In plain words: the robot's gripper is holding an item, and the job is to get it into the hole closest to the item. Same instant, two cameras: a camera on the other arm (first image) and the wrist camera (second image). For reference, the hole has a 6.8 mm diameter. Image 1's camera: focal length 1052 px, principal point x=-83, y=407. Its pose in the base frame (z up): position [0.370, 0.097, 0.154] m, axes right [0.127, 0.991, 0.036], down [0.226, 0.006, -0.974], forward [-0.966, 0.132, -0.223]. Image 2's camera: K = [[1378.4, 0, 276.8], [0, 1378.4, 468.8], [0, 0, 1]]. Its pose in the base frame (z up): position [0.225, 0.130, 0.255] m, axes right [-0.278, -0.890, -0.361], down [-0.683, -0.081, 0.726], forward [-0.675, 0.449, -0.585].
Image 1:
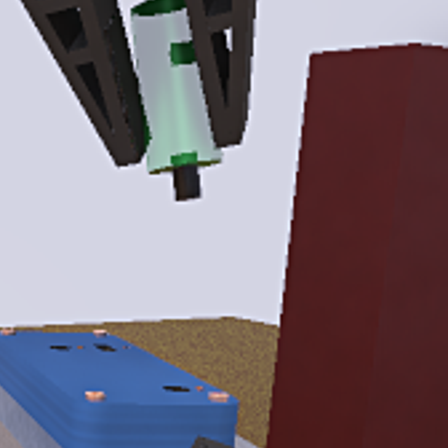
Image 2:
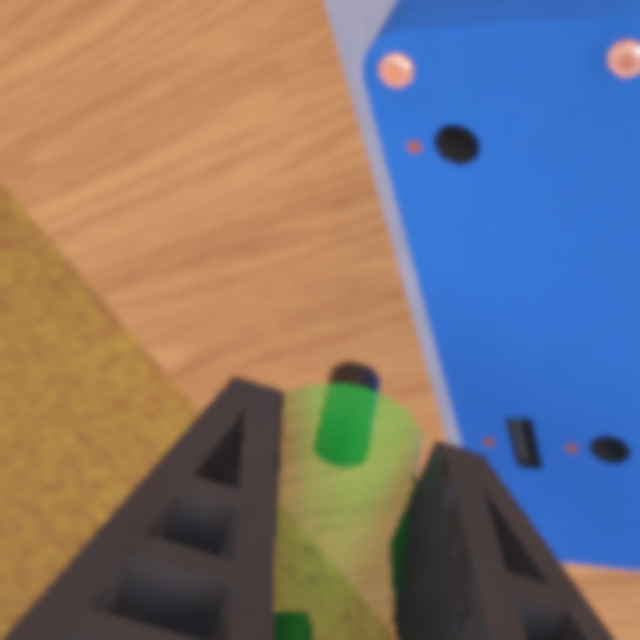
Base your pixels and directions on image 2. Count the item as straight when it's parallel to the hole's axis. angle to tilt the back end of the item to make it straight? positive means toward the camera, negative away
+2.9°
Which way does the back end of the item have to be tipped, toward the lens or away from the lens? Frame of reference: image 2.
Toward the lens
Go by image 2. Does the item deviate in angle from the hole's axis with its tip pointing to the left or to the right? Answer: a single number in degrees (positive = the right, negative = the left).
-11.9
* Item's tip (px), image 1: x=188, y=199
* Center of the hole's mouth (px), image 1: x=176, y=388
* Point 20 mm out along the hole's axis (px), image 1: x=183, y=310
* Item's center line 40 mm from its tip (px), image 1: x=170, y=31
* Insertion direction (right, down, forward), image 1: [-0.04, 0.97, 0.22]
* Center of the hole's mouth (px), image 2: x=456, y=144
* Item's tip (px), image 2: x=354, y=377
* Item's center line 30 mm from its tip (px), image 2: x=312, y=599
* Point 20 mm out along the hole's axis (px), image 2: x=412, y=235
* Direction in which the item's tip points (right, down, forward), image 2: [0.18, -0.83, 0.54]
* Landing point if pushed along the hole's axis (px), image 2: x=466, y=144
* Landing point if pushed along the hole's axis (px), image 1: x=171, y=388
